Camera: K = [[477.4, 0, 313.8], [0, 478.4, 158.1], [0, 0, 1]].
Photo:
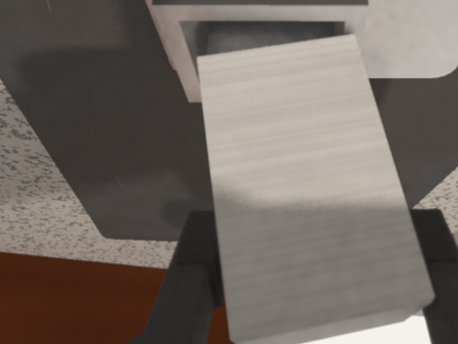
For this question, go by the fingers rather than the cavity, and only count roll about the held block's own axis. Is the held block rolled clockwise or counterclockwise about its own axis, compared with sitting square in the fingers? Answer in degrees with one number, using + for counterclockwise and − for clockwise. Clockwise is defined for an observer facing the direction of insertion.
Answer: 0

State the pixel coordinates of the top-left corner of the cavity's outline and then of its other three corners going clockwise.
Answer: [178, 20], [345, 20], [337, 92], [202, 92]

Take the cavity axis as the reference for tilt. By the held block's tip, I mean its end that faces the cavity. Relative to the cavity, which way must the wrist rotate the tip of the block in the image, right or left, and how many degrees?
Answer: Right, 10 degrees

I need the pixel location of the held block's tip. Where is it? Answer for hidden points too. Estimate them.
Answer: [279, 78]

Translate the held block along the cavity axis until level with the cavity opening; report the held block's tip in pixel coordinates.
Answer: [279, 67]

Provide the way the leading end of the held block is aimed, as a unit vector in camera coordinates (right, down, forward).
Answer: [-0.20, -0.88, 0.43]

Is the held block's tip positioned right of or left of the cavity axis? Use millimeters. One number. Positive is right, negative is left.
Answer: 3.5

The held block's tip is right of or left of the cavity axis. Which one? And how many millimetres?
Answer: right, 3.5 mm

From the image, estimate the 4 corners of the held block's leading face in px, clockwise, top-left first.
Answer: [200, 56], [350, 34], [342, 96], [218, 116]

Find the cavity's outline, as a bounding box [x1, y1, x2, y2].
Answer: [178, 20, 345, 92]

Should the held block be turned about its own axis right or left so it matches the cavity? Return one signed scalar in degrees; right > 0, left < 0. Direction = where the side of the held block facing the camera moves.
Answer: 0

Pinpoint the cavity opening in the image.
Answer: [266, 60]

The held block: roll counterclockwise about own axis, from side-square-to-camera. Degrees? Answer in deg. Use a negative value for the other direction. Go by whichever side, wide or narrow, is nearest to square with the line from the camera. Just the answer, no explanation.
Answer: -4

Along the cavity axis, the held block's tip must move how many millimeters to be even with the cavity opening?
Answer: 3.8 mm

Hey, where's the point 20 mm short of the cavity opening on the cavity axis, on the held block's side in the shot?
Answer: [264, 125]

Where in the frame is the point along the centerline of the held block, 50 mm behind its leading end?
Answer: [316, 259]

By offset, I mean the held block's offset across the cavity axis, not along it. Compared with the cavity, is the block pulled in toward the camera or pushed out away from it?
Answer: Pushed out

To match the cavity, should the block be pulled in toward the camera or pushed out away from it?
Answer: Pulled in
